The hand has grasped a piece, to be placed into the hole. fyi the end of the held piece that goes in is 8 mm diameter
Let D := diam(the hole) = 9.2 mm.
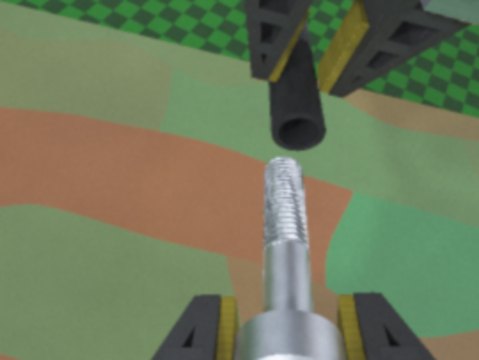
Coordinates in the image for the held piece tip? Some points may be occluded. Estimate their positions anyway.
(283, 171)

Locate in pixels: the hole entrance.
(298, 132)

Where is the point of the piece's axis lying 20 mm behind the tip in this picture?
(285, 243)

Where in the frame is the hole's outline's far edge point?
(299, 146)

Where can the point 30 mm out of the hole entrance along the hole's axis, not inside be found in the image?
(312, 253)

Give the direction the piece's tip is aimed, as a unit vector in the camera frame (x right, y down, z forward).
[0.07, -0.47, 0.88]

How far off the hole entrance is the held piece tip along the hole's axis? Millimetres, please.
11 mm

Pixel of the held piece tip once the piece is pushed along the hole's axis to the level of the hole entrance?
(280, 133)

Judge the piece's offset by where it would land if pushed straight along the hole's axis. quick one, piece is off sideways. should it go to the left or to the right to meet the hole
to the right

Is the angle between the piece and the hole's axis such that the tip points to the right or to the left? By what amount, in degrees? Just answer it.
1° right

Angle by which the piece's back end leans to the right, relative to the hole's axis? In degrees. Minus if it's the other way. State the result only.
-1

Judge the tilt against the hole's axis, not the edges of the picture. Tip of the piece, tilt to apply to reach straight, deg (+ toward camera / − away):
12°

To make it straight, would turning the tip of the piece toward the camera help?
Yes
